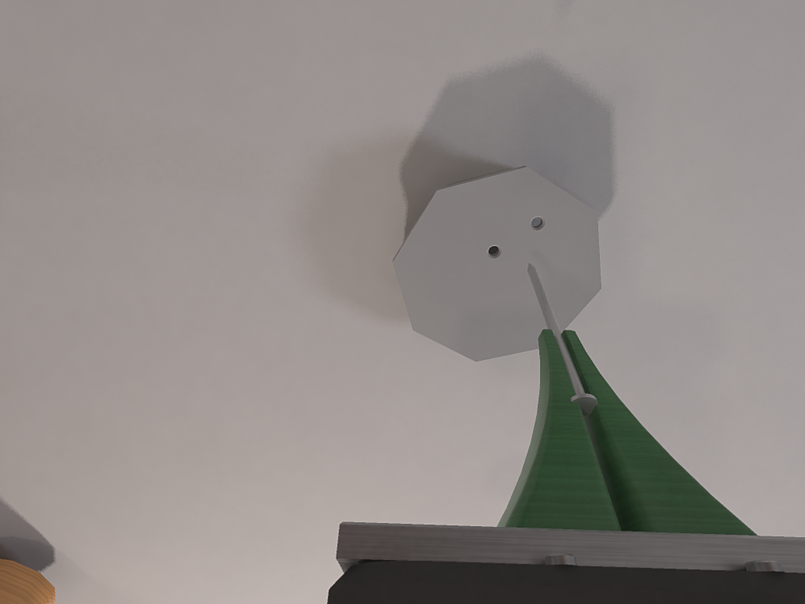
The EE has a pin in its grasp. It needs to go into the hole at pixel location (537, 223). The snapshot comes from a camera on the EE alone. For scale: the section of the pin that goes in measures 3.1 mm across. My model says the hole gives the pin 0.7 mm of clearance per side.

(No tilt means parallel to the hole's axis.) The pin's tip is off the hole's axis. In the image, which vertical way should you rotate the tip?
Down
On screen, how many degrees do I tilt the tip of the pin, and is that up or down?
9.1°, down
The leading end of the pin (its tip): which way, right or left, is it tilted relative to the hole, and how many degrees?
Right, 3.0°
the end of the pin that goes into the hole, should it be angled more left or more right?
left
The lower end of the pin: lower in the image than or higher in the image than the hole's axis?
Lower
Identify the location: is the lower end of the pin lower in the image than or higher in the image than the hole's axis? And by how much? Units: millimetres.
Lower, 8.0 mm
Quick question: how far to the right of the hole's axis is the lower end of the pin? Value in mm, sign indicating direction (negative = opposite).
-8.8
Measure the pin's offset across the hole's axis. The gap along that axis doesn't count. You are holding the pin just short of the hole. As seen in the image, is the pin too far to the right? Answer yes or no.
No
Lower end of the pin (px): (529, 263)
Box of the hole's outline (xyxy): [531, 217, 543, 228]
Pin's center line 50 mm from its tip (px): (567, 364)
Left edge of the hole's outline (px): (531, 223)
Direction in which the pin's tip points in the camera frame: [0.06, -0.58, 0.82]
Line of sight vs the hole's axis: 24.8°
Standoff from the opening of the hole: 23.2 mm
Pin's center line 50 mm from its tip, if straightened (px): (584, 341)
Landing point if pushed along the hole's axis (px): (513, 241)
